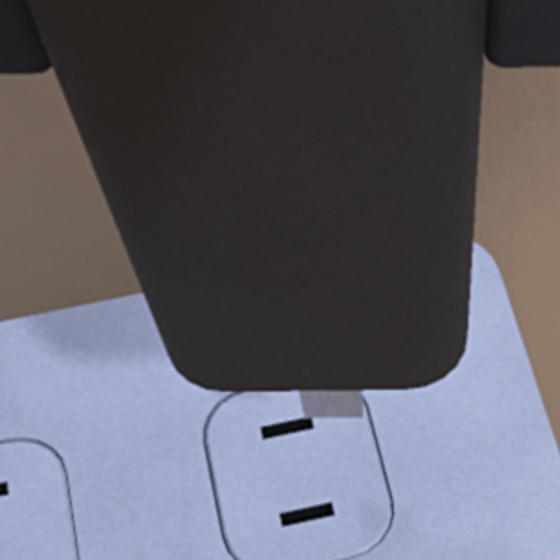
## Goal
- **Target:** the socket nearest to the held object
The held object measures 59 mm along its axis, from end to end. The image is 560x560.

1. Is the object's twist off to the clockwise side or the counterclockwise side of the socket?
clockwise
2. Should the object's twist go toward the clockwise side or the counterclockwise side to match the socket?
counterclockwise
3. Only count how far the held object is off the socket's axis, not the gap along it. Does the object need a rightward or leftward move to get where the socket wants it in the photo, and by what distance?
Leftward, 7 mm
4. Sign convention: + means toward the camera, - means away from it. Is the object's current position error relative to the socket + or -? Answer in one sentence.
The error is -.
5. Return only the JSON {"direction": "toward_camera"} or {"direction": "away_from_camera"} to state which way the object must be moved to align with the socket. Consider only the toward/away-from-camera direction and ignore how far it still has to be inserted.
{"direction": "toward_camera"}
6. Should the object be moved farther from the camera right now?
No
